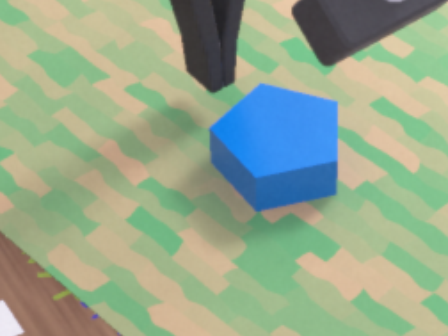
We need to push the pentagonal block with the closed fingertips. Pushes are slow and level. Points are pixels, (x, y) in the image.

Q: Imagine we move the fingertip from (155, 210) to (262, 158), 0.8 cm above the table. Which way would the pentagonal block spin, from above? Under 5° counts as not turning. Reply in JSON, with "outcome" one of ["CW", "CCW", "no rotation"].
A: {"outcome": "no rotation"}
